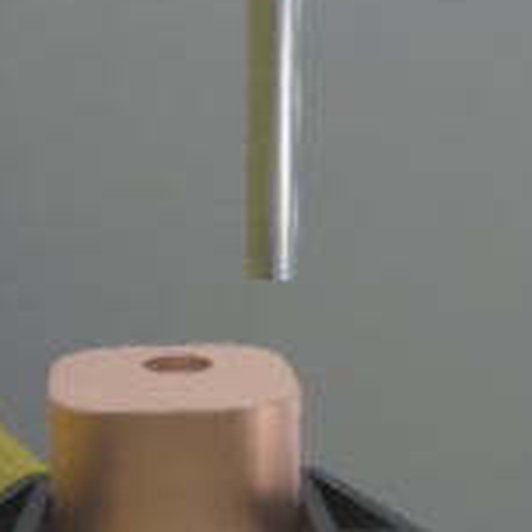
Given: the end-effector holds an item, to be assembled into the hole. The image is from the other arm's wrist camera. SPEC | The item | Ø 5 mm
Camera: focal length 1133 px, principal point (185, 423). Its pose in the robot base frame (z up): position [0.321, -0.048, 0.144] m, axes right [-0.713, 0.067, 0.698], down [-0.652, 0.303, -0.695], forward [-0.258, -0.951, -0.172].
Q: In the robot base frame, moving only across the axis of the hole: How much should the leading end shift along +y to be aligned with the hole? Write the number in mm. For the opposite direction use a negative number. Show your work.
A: Move right ≈ -10.1 mm, along [-0.70, 0.10, 0.71]
Move farther from the camera ≈ 18.1 mm, along [-0.07, -1.00, 0.07]
y: -10.1 × 0.1 + 18.1 × -1.0 = -19.1 mm
Answer: -19.1
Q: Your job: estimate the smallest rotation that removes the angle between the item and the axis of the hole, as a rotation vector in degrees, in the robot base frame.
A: [0, 0, 0]
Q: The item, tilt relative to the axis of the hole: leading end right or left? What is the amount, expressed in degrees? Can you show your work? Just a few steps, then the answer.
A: Leading end at (271, 275)
20 mm back along its center line: (273, 64)
If it were straight, that would be at (273, 64)
The difference has a component of 0.0 px left
At about 10.64 px/mm, that's 0.0 / 10.64 = 0.0 mm
Its tail end leans asin(0.0 / 20) = 0° that way
Answer: 0 degrees
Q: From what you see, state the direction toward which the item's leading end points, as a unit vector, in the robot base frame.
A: [-0.71, 0.00, -0.71]
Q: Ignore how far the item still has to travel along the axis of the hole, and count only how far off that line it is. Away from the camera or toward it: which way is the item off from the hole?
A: toward
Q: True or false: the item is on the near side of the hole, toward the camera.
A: True
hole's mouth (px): (178, 364)
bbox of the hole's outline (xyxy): [141, 355, 214, 373]
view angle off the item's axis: 80 degrees
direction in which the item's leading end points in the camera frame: [0.01, 0.95, 0.30]
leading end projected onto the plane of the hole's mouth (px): (269, 408)
